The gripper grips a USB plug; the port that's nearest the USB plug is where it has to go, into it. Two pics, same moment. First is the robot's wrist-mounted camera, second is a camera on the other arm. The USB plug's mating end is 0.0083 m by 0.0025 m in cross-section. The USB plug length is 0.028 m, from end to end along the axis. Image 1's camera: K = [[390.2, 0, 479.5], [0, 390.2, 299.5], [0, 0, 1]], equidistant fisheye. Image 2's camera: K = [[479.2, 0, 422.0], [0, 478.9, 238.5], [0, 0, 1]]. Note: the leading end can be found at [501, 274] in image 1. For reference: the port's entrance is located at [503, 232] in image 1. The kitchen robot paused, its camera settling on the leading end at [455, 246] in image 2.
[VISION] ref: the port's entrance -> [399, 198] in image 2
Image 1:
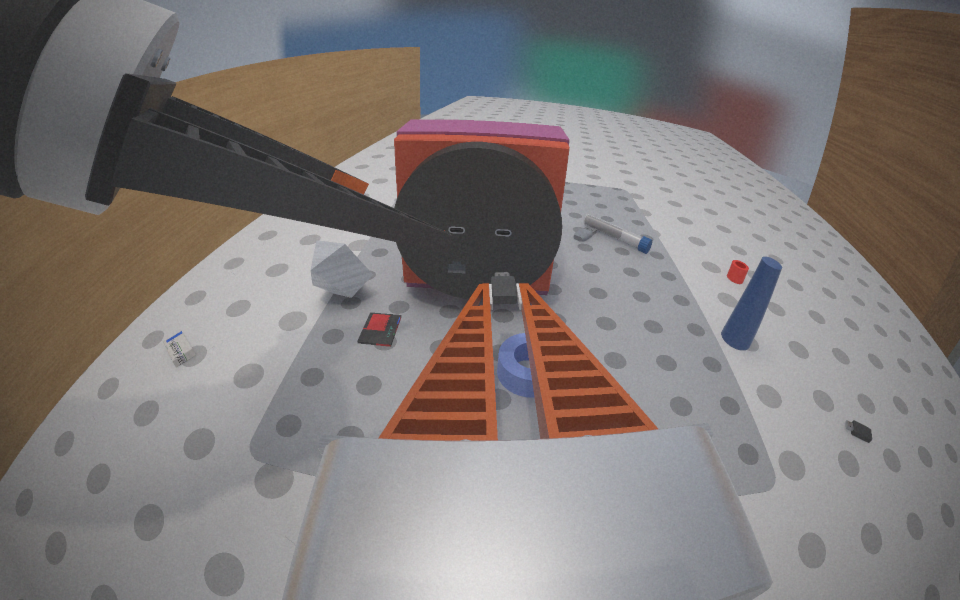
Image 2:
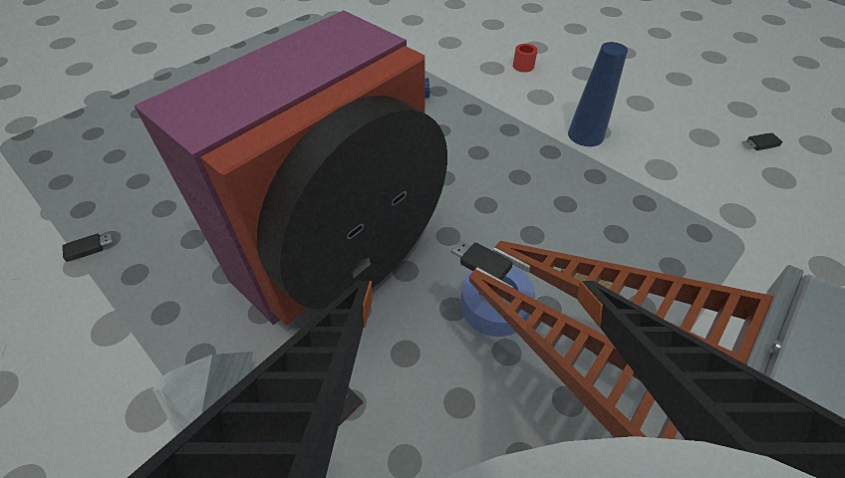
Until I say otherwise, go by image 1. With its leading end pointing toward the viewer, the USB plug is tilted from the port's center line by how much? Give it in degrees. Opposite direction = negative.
-5
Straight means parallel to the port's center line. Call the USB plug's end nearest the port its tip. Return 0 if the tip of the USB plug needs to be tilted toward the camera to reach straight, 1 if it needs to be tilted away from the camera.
0
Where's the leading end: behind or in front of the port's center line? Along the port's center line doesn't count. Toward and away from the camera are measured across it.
Behind
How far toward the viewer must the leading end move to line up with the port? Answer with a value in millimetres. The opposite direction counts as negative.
6.9
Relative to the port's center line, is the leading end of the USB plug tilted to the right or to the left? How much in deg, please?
Left, 4°
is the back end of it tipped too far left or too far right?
right
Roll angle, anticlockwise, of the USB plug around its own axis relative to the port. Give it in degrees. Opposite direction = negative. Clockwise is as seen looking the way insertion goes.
2
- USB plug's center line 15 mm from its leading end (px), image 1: [503, 287]
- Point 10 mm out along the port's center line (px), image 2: [413, 208]
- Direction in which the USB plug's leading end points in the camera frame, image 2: [-0.78, -0.43, 0.47]
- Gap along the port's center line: 37.6 mm
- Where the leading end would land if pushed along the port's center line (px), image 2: [399, 207]
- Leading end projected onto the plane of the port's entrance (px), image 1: [502, 242]
